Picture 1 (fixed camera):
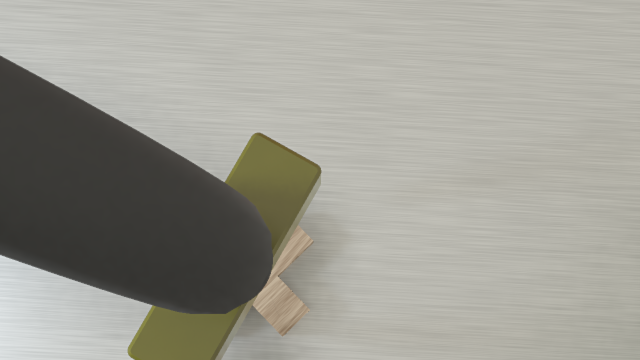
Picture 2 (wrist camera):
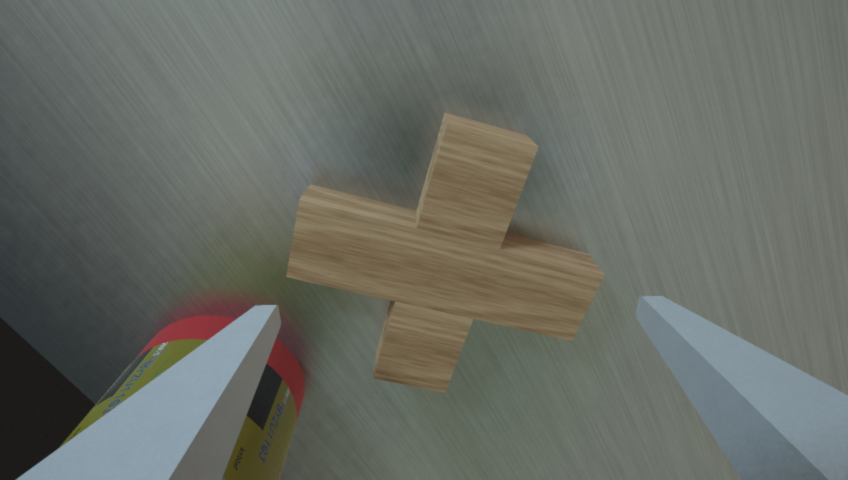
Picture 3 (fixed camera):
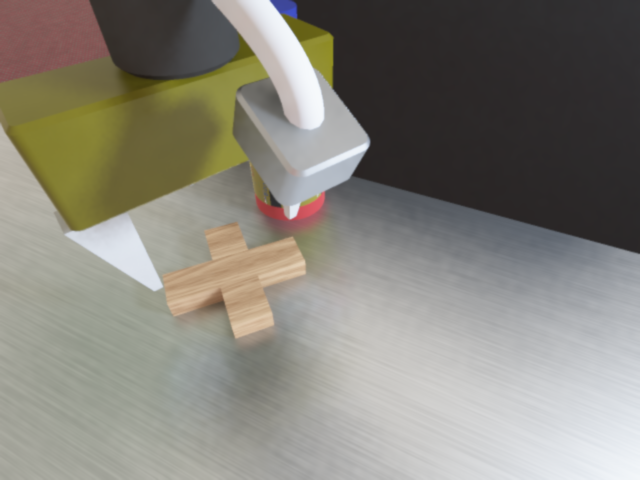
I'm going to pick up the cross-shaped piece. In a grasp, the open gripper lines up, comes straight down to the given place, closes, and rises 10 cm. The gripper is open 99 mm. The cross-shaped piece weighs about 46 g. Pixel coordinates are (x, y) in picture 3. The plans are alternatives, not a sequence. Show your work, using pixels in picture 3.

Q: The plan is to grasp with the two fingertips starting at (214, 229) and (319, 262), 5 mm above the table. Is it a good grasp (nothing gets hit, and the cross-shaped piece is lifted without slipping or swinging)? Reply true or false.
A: Way in: clear.
The fingers overlap it by 11 mm from their tips.
They meet a corner or a slope.
That's too steep for friction to hold.
Answer: false

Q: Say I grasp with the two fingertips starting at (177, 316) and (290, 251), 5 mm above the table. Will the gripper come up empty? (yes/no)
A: Way in: a finger hits the cross-shaped piece at (287, 240).
Answer: yes

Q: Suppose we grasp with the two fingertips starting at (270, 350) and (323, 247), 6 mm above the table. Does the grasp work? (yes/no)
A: Way in: clear.
Between the pads: nothing. They close 2 mm to the side of it.
Answer: no

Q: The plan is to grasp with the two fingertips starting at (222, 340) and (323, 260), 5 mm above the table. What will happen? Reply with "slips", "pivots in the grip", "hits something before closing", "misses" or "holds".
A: Way in: clear.
The fingers overlap it by 11 mm from their tips.
Width at the pads: 28 mm
Once gripped, the pads press on it about 5° from head-on.
Weight: about 46 g
Center of mass: (236, 274), 40 mm horizontally from the middle of where it's gripped
The pads can hold that.
Answer: holds
